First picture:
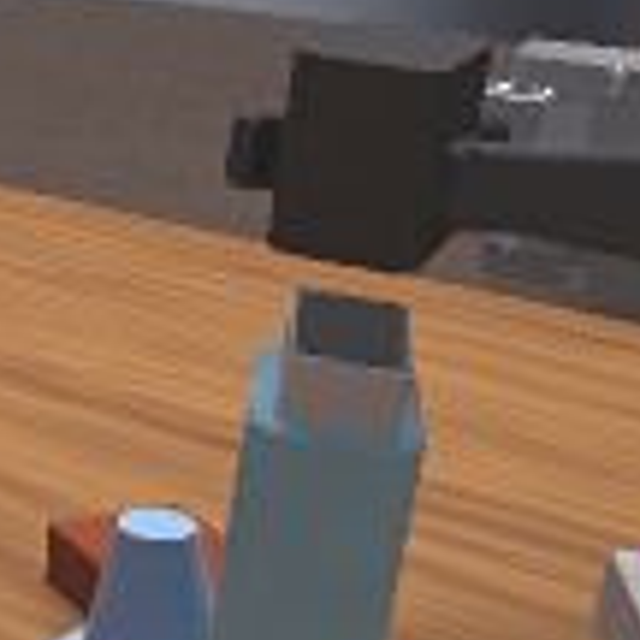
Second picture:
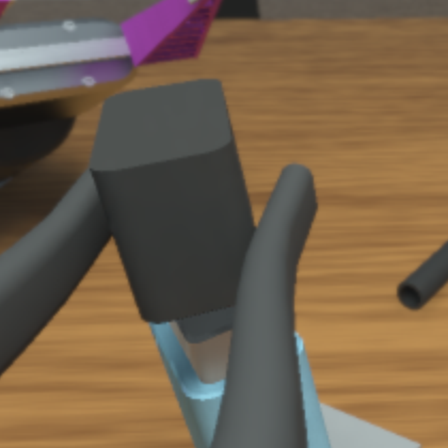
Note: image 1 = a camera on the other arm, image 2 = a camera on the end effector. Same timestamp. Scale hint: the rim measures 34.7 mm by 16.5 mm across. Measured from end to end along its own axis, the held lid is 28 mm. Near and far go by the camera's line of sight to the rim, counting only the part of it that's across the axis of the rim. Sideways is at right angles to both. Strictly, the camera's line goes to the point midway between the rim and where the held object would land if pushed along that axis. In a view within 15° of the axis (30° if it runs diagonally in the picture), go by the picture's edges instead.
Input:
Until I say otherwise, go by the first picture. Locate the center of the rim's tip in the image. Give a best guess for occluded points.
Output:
(349, 329)
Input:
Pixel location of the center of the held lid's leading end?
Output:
(367, 235)
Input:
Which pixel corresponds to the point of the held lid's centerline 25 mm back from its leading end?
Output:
(395, 62)
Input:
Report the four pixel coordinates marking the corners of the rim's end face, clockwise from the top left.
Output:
(292, 286), (406, 304), (415, 378), (286, 356)
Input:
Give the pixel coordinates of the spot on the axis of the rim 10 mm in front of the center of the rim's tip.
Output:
(362, 261)
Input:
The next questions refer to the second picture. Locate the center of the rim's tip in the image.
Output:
(207, 287)
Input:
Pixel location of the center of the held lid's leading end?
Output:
(202, 257)
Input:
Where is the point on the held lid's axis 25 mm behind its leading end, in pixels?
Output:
(166, 132)
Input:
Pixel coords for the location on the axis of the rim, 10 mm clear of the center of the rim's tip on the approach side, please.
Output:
(194, 245)
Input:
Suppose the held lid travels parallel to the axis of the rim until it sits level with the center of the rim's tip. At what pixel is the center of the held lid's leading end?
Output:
(218, 307)
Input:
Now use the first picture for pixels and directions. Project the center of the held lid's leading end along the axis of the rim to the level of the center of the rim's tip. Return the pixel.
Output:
(352, 312)
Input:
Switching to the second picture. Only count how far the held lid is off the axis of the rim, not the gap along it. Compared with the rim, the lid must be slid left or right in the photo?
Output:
Left
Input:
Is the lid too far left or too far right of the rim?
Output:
right
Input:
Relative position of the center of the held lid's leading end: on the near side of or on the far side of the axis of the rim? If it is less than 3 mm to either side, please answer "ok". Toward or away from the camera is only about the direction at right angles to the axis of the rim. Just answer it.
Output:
Near side
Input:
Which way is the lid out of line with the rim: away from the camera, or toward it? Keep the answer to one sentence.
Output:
It is out of line toward the camera.
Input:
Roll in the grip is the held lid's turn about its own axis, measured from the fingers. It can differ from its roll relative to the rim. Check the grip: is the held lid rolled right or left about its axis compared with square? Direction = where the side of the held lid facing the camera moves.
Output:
Right
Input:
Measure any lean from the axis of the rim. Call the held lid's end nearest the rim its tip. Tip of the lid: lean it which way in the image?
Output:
Right
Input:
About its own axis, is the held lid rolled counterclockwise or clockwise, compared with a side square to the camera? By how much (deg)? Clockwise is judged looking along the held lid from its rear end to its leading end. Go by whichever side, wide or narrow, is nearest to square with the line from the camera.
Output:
Clockwise, 5°
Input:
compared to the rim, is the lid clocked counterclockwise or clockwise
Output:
clockwise
